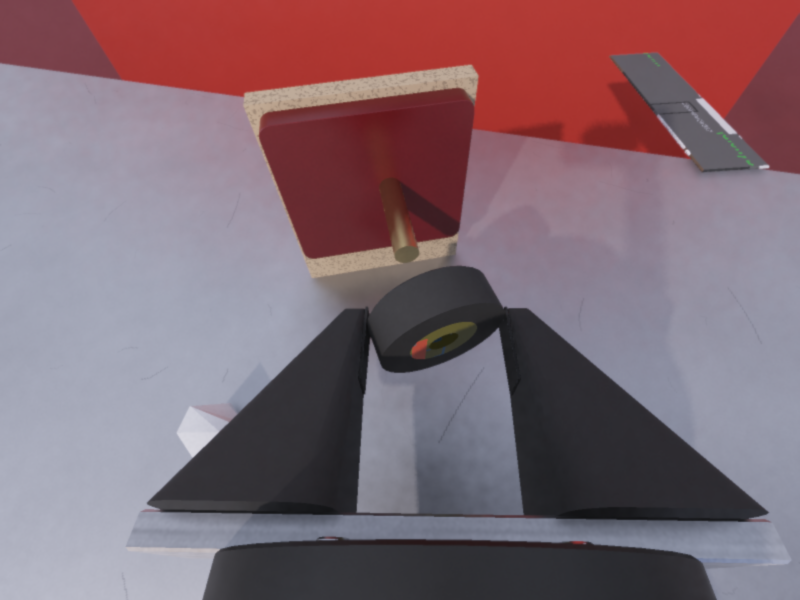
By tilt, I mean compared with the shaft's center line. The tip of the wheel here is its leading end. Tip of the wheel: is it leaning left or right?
Left.

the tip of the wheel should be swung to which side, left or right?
right

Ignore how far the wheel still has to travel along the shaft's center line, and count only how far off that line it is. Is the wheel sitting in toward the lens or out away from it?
in

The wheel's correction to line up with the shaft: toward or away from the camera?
Away

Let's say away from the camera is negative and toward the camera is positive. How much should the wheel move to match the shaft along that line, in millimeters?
-3.2 mm

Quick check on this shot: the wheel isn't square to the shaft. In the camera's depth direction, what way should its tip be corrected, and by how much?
Away from the camera, 6°

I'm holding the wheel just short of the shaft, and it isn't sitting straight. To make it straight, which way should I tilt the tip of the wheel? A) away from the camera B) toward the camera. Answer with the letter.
A

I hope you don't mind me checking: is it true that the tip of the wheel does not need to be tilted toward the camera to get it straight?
Yes

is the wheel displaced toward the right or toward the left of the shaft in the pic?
toward the right
